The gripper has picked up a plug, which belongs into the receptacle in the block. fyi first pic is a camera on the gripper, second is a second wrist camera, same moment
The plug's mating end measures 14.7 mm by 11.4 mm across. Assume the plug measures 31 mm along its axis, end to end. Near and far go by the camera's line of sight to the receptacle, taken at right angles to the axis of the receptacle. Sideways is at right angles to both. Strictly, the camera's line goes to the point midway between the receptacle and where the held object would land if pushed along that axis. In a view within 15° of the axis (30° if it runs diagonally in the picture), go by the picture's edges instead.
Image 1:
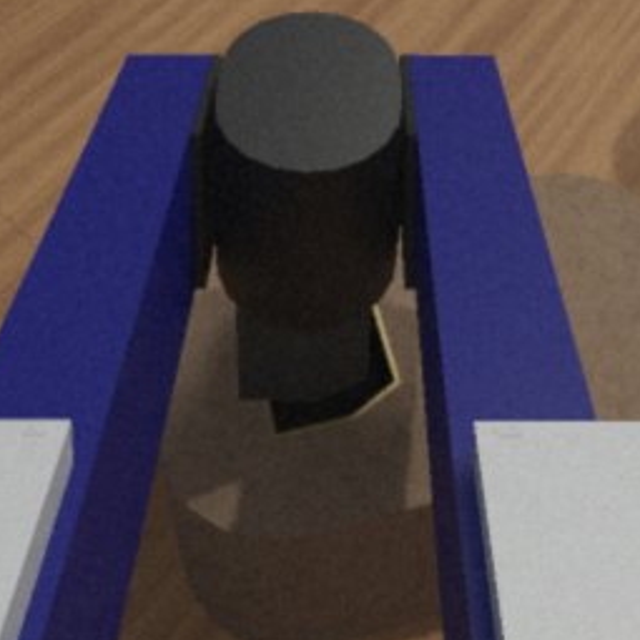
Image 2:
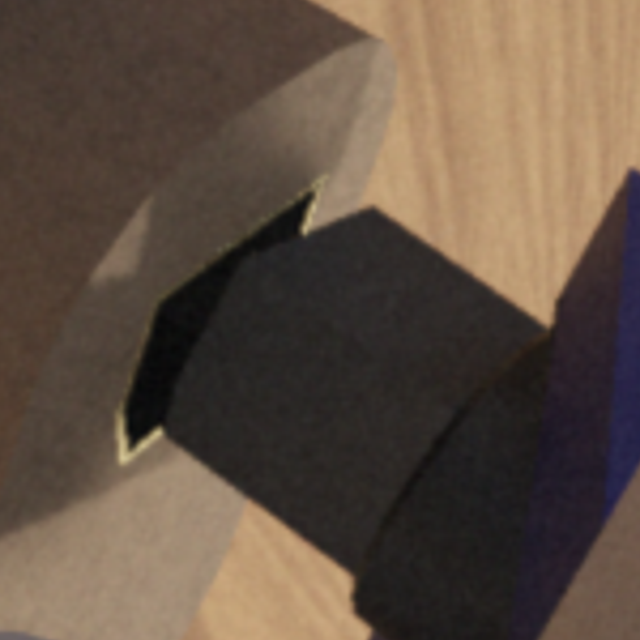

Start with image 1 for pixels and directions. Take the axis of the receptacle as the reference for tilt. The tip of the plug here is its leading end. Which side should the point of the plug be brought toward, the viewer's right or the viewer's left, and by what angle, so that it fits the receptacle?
The viewer's right, 3.8°
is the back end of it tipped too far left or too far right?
right
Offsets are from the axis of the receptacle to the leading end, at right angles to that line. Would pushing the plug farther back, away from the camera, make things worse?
Yes
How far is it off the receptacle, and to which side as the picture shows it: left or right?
1 mm to the left
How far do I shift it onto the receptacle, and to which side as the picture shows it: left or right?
1 mm to the right
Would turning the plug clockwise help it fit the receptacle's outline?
No.
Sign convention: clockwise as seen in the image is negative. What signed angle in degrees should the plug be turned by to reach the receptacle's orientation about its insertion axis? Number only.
13.8
